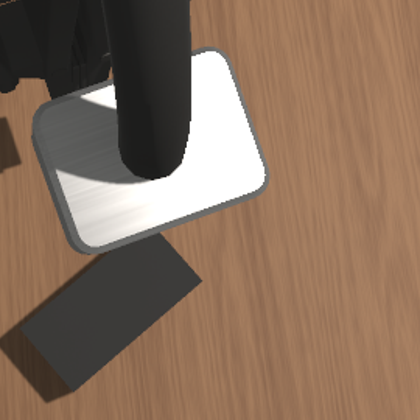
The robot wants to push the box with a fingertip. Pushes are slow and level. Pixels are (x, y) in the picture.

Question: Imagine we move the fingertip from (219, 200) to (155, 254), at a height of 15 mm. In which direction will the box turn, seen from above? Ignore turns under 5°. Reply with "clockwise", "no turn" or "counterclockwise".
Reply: no turn
